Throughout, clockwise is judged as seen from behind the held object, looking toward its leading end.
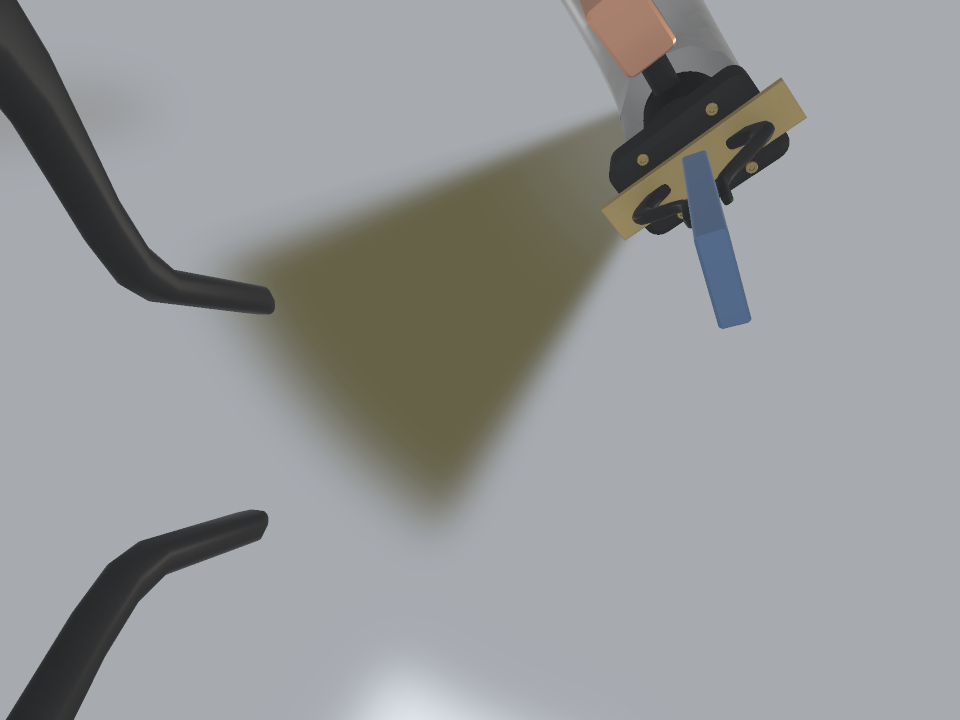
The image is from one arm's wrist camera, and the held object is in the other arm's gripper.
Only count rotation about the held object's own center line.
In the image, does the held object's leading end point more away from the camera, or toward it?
Toward

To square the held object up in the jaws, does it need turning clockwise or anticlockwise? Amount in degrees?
Clockwise, 18 degrees
